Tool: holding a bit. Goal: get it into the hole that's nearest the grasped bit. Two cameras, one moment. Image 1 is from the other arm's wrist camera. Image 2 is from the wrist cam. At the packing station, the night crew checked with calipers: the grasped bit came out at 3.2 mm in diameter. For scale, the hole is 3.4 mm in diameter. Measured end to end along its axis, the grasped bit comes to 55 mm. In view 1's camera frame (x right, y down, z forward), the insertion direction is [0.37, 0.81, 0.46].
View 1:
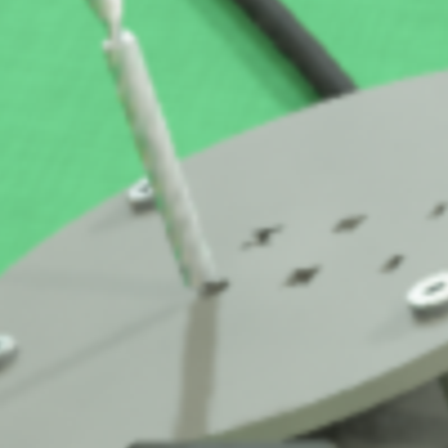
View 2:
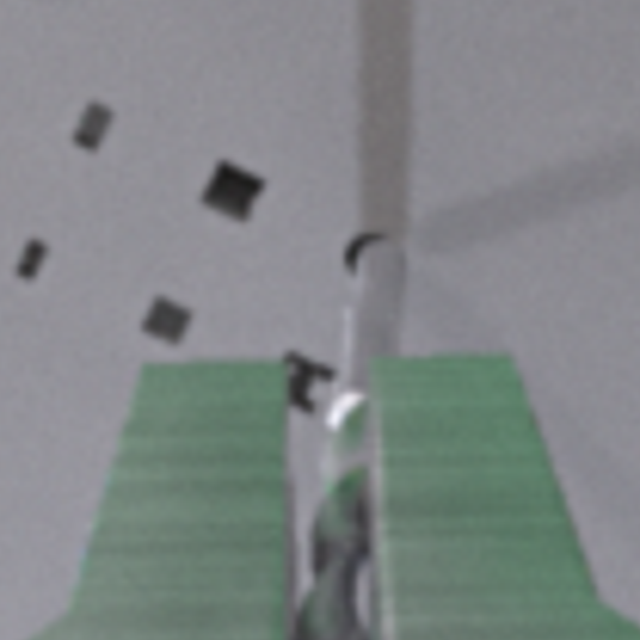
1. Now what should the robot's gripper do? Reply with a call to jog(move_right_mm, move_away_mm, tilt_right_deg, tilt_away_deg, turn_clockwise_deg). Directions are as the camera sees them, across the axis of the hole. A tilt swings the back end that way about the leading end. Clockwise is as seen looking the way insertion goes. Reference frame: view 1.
jog(0.8, 0.1, -3, 1, 0)
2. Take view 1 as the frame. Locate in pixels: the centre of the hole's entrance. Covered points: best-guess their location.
(213, 289)
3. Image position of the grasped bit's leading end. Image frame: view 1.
(201, 282)
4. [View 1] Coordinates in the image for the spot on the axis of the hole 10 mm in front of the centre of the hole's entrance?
(174, 195)
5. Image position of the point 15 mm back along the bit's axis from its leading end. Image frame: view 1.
(151, 137)
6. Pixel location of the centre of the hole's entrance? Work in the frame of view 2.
(370, 257)
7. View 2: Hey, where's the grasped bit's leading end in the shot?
(383, 260)
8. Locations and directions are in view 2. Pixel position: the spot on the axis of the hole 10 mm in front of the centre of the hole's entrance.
(371, 314)
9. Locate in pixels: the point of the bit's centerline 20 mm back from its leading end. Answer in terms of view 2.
(366, 386)
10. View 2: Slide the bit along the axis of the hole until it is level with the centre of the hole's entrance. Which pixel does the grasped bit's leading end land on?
(382, 255)
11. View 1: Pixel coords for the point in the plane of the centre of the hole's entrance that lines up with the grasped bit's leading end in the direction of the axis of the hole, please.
(205, 292)
